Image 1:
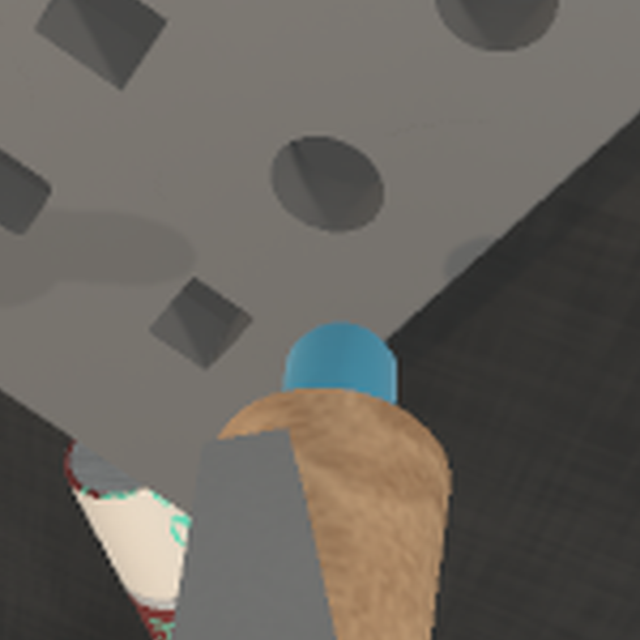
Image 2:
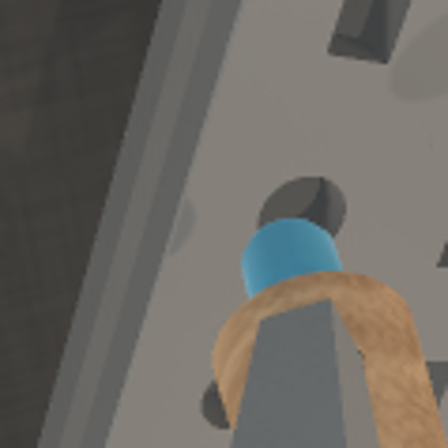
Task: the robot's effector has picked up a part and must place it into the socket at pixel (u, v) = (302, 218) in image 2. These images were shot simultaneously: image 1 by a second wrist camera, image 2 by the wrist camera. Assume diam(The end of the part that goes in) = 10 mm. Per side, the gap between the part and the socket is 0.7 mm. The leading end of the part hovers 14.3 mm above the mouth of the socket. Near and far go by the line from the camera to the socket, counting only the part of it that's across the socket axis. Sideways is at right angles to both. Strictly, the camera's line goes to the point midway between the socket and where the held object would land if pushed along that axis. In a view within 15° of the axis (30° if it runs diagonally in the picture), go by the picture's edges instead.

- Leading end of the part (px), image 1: [342, 357]
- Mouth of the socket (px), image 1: [326, 185]
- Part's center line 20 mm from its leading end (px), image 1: [324, 522]
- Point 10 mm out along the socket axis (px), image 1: [295, 249]
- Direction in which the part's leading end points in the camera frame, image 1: [0.17, -0.60, 0.78]
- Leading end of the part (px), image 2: [286, 249]
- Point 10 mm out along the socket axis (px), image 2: [335, 263]
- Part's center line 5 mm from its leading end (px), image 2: [295, 281]
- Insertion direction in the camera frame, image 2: [-0.34, -0.45, 0.82]
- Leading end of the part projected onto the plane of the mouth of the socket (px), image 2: [241, 183]
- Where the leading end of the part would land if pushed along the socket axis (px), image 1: [382, 260]

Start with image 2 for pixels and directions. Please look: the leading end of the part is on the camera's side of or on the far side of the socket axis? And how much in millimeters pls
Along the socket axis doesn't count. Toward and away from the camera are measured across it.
Camera's side, 9 mm

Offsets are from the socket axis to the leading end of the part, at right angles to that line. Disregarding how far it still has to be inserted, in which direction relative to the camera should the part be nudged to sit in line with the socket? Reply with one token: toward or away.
away

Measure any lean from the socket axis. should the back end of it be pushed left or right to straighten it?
right

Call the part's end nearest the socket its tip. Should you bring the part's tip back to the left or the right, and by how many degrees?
The left, 12°

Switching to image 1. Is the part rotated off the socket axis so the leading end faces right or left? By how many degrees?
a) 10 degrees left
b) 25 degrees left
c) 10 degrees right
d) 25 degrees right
a

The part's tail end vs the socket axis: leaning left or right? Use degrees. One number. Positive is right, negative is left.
10

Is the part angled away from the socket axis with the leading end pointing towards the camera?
No

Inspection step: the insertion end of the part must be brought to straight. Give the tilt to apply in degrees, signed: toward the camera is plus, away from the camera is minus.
7°
